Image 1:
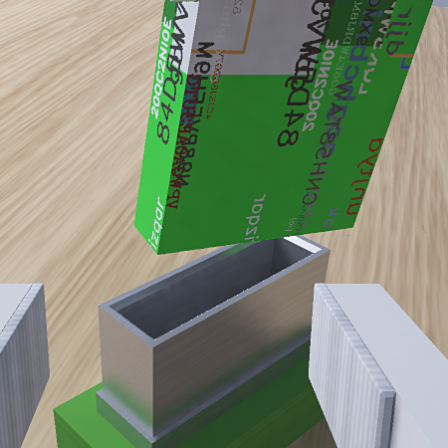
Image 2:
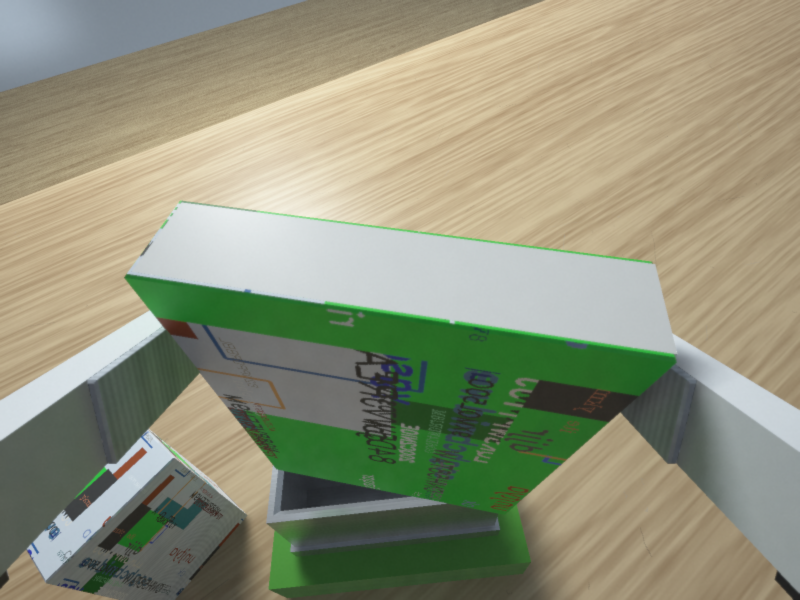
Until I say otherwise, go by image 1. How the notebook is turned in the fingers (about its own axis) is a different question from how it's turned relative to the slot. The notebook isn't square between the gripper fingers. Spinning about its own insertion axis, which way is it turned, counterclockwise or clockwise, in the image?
clockwise
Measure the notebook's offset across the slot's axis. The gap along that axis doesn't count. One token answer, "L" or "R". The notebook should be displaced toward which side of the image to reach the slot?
L
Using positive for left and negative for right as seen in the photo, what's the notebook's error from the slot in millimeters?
-8 mm
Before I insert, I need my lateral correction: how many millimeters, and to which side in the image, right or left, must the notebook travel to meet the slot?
8 mm, left
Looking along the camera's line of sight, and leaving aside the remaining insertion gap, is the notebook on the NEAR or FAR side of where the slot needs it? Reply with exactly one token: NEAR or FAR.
FAR
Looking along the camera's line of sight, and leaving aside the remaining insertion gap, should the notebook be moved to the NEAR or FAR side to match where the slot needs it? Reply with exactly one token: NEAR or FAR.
NEAR
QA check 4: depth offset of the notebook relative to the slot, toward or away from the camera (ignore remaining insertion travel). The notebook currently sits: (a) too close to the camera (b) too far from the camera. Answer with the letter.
b
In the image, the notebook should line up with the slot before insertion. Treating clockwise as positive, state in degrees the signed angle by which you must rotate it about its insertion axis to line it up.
-15°
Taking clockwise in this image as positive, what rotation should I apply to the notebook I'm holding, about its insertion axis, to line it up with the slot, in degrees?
-15°
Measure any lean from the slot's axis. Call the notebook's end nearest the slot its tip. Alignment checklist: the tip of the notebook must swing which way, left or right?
right
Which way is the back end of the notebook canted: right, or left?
It's canted right.
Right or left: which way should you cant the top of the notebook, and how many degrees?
Left, 8 degrees
